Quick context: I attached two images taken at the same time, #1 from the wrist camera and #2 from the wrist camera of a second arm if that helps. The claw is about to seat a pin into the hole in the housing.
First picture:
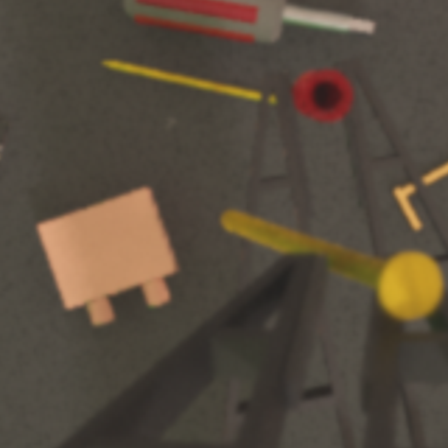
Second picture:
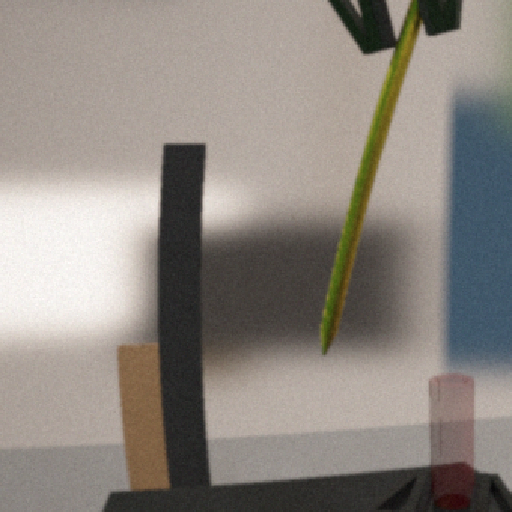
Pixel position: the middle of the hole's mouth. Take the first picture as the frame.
(327, 95)

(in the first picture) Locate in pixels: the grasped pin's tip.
(223, 217)

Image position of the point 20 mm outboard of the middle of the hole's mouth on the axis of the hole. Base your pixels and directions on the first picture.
(337, 96)

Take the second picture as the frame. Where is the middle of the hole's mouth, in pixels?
(452, 378)

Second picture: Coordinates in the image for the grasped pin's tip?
(323, 355)

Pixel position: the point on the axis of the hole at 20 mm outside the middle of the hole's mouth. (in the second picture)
(452, 285)

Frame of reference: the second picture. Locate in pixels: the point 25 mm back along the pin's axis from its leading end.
(353, 226)

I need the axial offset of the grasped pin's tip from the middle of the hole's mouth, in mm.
8.5

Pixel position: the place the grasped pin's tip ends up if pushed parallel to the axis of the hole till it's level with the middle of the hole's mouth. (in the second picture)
(326, 398)

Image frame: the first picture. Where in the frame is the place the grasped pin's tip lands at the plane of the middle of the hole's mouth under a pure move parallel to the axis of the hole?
(223, 211)

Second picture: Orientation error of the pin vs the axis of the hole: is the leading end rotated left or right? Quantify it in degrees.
14.2° left

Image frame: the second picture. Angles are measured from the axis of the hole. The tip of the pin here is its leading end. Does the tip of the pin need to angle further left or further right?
Further right

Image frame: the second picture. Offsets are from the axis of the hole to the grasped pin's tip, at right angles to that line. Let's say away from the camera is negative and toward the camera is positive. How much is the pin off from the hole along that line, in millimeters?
+12.4 mm

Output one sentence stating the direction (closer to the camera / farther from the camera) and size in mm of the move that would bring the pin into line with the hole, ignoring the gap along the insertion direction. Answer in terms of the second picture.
Move it 12.4 mm farther from the camera.

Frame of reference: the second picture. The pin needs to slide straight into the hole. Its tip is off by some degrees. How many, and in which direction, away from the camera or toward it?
5.1 degrees, away from the camera.
